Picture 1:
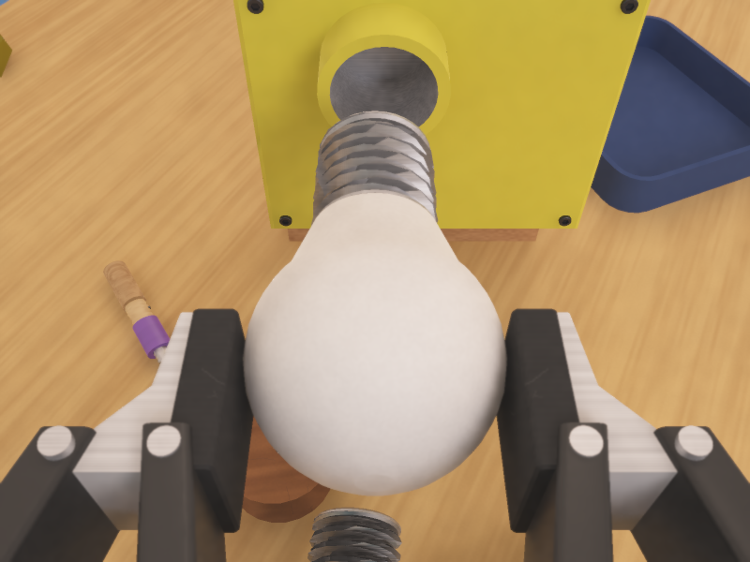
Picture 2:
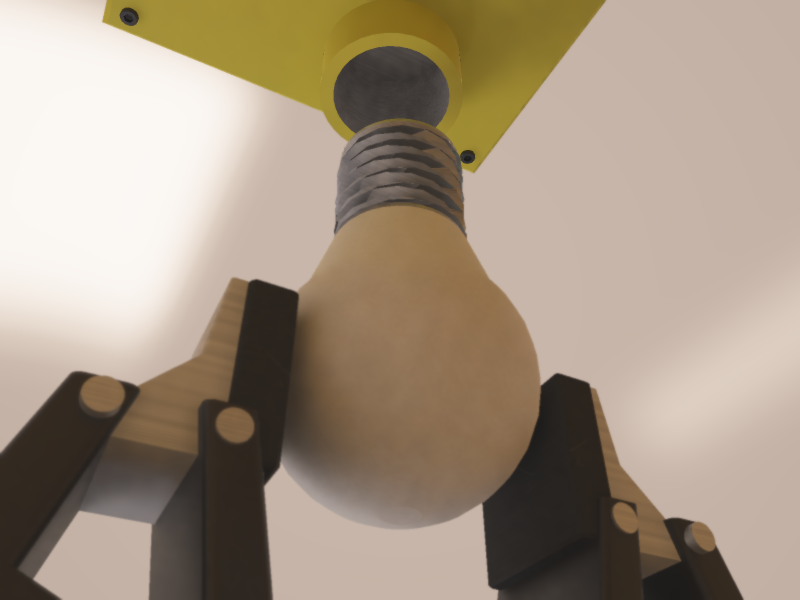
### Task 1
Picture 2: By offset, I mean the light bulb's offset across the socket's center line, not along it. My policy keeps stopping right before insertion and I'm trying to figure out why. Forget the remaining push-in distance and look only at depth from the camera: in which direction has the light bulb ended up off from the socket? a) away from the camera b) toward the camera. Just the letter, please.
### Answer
a
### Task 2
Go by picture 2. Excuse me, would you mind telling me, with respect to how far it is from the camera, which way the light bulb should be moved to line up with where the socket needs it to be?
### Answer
Nearer the camera
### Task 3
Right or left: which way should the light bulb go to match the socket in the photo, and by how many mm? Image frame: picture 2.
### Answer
Left, 2 mm
